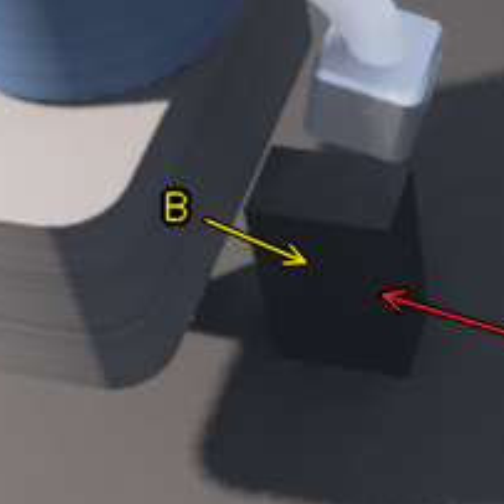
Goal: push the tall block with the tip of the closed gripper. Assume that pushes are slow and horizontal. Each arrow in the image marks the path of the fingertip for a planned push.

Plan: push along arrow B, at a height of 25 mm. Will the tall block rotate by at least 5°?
No

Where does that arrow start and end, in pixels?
From (205, 220) to (304, 262)
